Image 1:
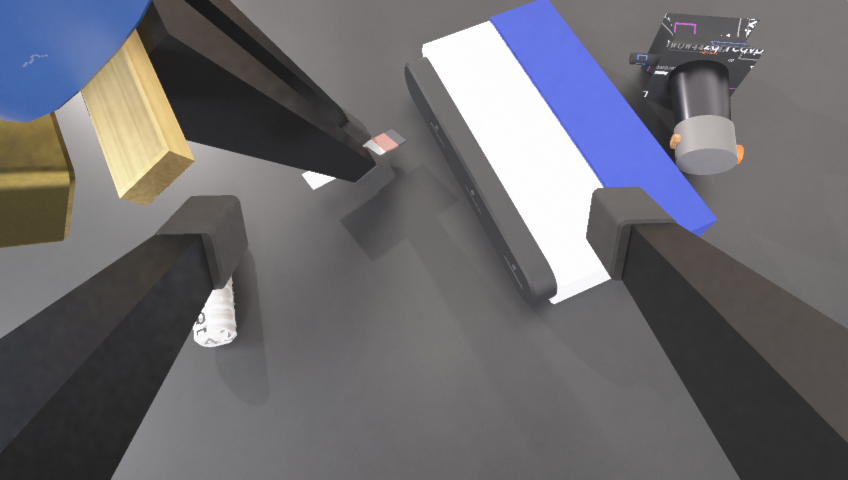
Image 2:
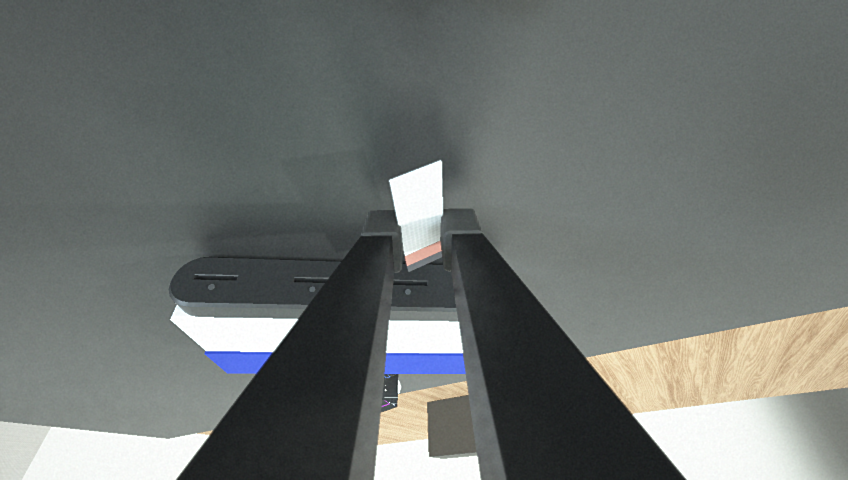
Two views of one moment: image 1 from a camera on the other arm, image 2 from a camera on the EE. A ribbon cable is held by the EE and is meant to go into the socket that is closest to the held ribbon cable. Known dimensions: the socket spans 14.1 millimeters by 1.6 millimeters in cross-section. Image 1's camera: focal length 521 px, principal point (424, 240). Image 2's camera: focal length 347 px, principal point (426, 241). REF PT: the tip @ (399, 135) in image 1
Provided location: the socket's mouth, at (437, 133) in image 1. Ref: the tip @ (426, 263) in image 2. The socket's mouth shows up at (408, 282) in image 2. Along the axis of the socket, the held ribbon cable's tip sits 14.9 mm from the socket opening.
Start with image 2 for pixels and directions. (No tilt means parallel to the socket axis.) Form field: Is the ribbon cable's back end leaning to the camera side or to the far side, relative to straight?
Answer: The back end leans 4° to the camera side.

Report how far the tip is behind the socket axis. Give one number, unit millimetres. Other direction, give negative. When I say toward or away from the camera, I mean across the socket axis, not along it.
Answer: -0.5

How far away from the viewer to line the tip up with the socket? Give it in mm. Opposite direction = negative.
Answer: 0.5
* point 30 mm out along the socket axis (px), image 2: (413, 231)

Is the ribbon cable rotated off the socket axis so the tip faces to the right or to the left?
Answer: right

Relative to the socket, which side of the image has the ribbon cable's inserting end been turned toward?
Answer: Right

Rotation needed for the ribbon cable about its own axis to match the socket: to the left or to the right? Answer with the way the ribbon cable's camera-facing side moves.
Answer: left

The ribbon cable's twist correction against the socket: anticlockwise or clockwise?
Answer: The twist correction is clockwise.

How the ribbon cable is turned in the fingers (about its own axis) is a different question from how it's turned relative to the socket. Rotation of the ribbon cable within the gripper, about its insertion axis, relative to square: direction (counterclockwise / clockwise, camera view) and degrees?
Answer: counterclockwise, 24°
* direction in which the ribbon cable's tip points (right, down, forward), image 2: [0.06, 0.56, 0.83]
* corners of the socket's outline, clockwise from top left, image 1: (430, 119), (444, 145), (444, 147), (430, 122)
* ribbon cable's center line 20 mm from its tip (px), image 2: (422, 227)
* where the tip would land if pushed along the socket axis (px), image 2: (422, 285)
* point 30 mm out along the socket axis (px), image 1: (370, 159)

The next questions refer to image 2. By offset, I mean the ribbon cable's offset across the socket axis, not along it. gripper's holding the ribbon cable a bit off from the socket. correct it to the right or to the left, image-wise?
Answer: to the left

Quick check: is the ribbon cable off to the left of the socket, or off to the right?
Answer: It's off to the right.
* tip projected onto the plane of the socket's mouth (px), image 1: (432, 122)

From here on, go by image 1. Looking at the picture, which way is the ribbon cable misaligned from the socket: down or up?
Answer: Up

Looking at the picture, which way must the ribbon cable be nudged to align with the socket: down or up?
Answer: Down
